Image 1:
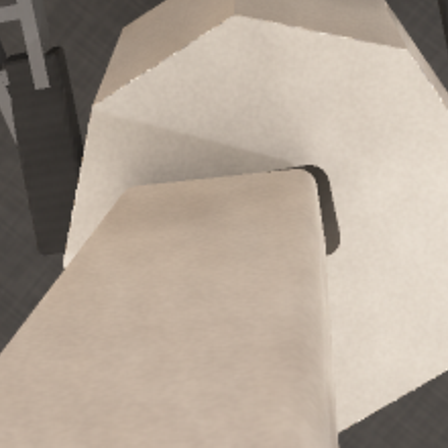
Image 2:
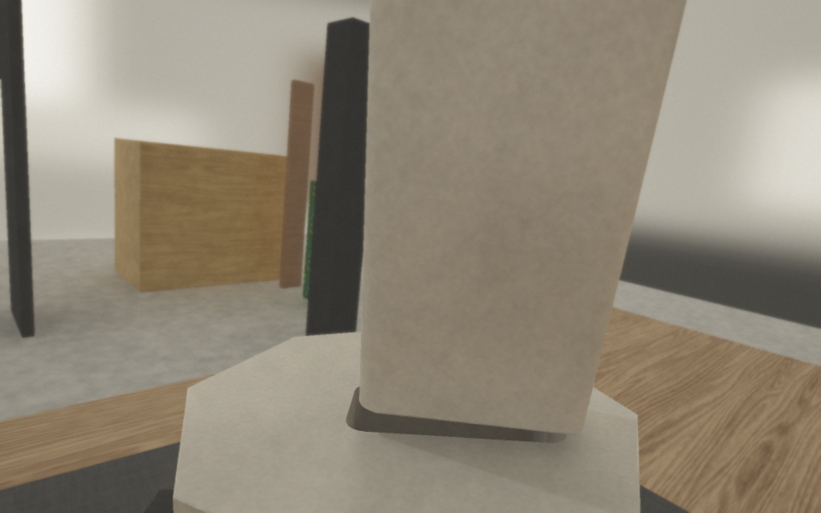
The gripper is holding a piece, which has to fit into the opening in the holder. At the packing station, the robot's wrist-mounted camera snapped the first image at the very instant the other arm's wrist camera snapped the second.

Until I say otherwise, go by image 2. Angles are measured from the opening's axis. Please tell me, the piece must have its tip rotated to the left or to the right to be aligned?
To the right.
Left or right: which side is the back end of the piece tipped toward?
Right
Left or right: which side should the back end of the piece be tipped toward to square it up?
Left
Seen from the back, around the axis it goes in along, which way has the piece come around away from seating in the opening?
Clockwise
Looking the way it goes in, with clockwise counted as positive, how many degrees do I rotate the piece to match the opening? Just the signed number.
-3
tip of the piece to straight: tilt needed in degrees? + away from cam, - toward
-11°
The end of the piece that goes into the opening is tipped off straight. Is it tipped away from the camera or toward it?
away
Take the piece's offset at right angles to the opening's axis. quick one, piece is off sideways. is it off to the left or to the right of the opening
to the right
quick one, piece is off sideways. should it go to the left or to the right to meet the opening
to the left
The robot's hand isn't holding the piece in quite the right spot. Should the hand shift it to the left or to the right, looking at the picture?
It should shift it to the left.
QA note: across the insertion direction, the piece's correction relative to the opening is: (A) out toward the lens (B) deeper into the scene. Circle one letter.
B
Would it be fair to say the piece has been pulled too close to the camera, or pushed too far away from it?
pulled
